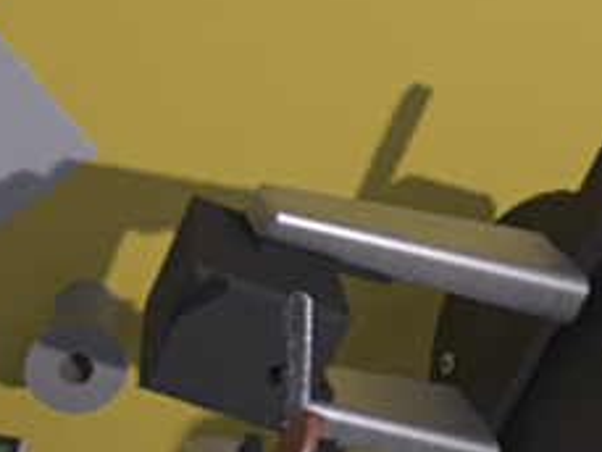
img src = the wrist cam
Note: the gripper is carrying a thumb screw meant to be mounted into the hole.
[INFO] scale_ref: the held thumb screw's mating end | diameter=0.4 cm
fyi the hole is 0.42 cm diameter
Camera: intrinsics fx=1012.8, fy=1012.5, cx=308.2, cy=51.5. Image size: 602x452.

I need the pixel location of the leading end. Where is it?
[299, 303]
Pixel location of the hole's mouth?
[277, 375]
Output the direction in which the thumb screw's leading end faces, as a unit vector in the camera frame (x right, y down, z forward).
[0.02, -0.38, 0.93]
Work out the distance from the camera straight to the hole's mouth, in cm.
18.6 cm
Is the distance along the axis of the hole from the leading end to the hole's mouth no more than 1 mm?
No
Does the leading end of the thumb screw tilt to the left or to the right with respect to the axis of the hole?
Right
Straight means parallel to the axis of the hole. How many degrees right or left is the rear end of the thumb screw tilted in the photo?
9° left.
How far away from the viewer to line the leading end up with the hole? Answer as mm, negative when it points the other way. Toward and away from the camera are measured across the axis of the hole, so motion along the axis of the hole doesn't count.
23
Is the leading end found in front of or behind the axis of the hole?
In front
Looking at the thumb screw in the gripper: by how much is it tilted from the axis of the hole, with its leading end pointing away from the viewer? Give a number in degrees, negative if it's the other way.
-6
